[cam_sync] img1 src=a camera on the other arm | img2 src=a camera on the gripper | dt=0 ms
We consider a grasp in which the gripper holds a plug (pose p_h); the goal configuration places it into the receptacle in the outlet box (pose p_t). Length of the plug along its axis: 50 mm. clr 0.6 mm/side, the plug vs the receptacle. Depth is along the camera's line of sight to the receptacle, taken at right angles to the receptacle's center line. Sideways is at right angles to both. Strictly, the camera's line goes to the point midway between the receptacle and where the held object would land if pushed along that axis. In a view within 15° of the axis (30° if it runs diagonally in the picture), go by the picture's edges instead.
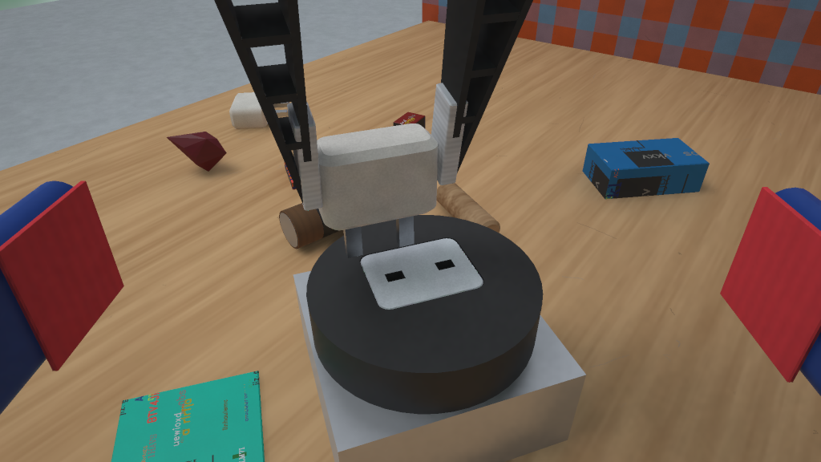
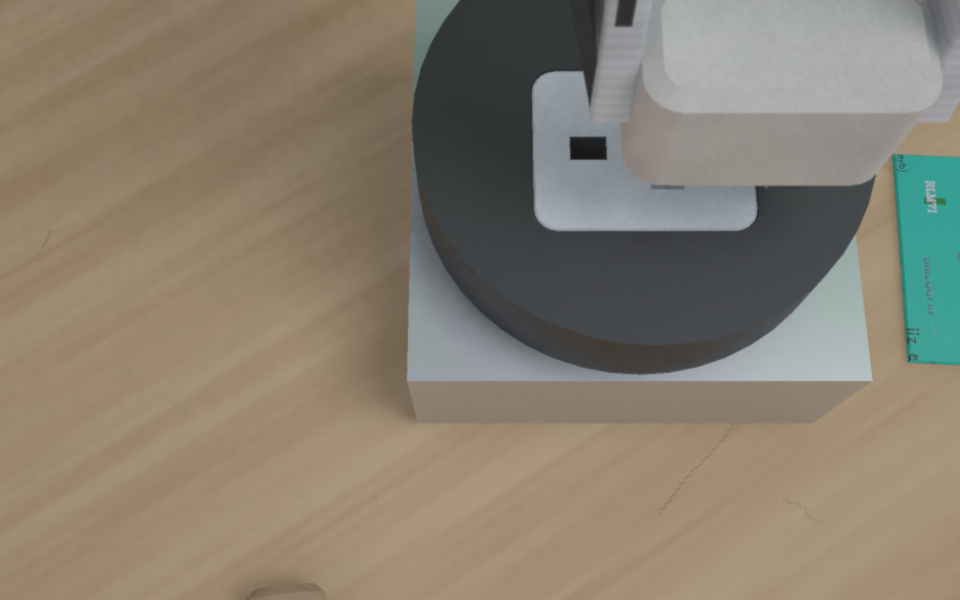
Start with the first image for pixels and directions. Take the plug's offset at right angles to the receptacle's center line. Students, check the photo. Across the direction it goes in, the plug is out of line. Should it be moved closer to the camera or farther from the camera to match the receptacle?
Closer

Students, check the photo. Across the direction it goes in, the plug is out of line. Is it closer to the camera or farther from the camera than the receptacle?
Farther

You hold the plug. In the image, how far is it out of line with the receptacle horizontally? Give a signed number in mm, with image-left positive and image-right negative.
+16 mm

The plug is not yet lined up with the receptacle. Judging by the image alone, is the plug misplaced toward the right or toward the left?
Toward the left

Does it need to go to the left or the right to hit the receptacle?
right
